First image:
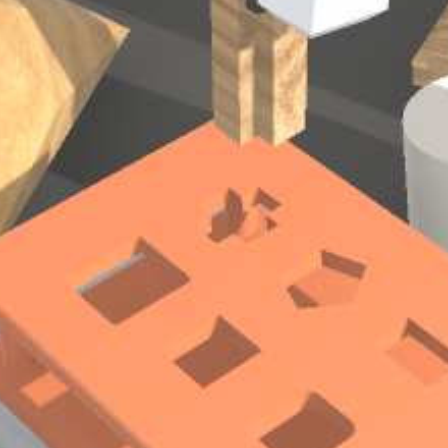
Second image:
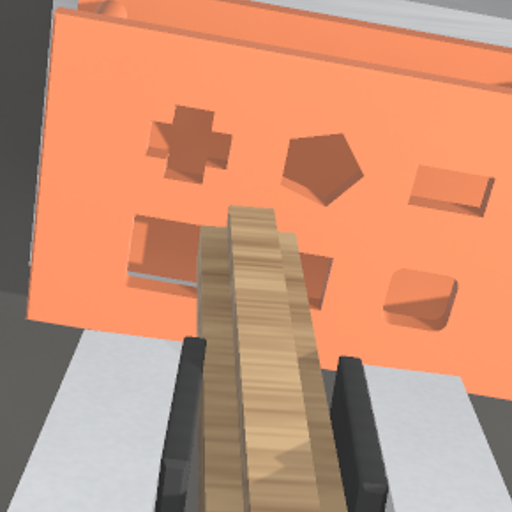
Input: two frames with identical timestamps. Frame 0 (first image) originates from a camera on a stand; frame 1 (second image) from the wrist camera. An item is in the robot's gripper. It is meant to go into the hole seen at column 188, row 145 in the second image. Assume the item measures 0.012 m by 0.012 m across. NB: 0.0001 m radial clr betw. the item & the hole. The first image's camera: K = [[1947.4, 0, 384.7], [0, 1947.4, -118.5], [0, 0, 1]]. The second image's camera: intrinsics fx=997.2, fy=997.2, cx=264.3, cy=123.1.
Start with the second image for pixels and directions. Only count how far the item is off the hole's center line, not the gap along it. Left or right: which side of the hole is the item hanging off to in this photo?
right

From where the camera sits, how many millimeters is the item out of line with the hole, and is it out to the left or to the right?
10 mm, to the right

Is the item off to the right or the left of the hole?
It's off to the right.

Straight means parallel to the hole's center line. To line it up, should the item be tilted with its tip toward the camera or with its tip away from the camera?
Tilt it 2° with its tip toward the camera.

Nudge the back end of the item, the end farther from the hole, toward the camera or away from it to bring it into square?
Away from it

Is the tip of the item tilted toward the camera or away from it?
away

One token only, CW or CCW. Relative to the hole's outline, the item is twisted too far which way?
CCW

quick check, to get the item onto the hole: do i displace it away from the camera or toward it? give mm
toward the camera, 1 mm

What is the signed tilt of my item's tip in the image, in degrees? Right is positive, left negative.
-6°

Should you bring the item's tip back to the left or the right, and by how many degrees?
The right, 6°
